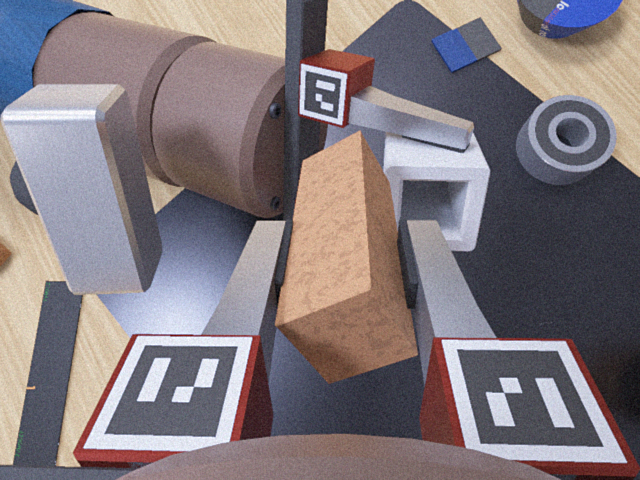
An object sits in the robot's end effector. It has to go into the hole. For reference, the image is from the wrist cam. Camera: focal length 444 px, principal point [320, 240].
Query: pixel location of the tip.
[346, 171]
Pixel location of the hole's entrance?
[432, 210]
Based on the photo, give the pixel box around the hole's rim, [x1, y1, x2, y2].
[398, 181, 469, 237]
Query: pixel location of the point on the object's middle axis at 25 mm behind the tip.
[347, 226]
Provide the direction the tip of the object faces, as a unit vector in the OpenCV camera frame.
[0.05, -0.59, 0.80]
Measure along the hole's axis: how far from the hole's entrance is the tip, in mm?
9.6 mm
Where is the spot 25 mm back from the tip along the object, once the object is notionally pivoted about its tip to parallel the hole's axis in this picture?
[338, 221]
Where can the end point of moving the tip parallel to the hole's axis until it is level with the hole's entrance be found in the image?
[349, 156]
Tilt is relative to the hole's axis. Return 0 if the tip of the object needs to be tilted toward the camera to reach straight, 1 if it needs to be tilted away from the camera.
1
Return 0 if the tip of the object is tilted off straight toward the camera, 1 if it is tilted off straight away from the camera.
0
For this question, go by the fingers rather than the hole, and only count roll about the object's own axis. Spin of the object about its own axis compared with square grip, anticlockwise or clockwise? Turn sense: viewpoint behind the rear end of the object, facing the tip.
anticlockwise
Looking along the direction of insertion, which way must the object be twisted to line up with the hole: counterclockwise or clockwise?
clockwise
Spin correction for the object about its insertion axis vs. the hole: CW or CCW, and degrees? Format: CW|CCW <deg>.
CW 29
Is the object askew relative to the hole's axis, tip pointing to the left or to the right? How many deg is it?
4° left
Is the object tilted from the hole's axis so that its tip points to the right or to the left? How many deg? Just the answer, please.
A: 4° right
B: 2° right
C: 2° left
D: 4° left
D
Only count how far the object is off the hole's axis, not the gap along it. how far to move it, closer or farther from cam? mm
farther, 18.0 mm
